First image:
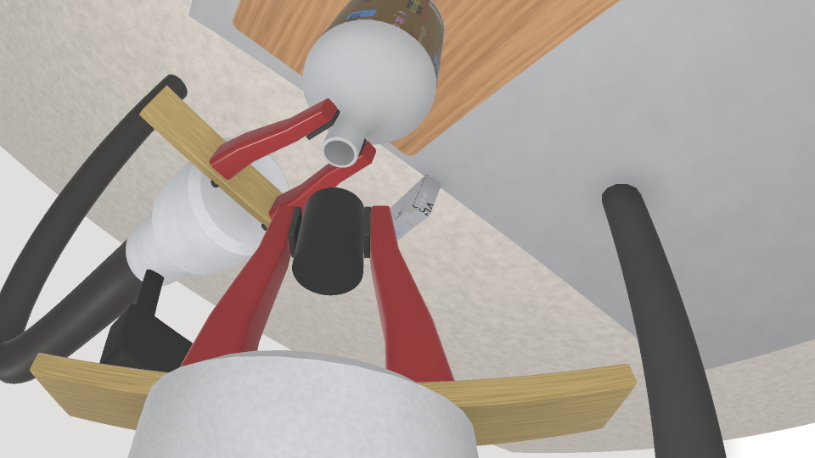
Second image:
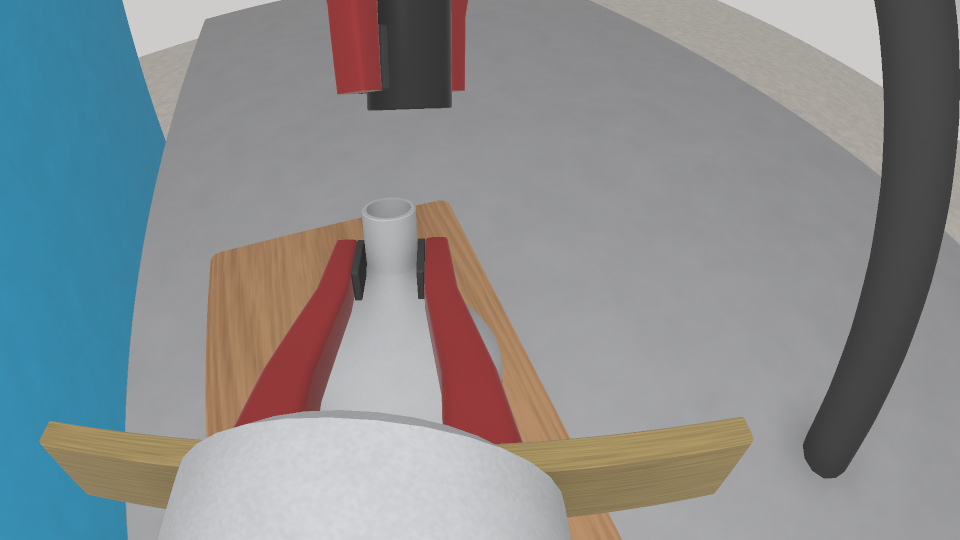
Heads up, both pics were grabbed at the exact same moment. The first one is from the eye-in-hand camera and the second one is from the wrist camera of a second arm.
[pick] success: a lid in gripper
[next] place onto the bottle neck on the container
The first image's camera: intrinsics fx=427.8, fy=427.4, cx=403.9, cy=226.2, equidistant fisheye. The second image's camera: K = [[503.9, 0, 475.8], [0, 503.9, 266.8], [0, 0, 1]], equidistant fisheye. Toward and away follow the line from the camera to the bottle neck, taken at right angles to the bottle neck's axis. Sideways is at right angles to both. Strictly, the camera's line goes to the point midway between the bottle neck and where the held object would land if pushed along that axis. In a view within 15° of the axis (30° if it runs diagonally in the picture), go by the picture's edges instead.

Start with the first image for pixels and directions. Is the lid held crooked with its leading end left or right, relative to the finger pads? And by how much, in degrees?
0°

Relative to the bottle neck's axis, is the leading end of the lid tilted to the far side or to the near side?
far side

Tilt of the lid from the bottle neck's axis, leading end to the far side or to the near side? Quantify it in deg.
far side, 11°

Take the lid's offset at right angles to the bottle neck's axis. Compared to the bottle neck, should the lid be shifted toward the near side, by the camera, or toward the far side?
Toward the near side, 3 mm.

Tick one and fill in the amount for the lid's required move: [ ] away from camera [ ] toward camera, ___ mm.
Toward camera, 3 mm

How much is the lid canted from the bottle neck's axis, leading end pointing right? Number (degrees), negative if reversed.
-7

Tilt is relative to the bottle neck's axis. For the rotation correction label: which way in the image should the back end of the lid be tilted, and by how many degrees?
Left, 7°
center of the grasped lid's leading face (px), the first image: [334, 212]
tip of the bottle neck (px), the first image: [339, 153]
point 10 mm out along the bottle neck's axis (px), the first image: [332, 170]
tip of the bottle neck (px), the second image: [388, 208]
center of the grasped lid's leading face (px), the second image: [409, 108]
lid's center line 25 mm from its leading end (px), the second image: [408, 6]
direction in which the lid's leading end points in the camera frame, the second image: [0.01, 0.95, 0.32]
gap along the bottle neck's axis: 26 mm
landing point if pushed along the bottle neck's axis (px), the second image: [413, 206]
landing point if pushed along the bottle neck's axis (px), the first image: [351, 164]
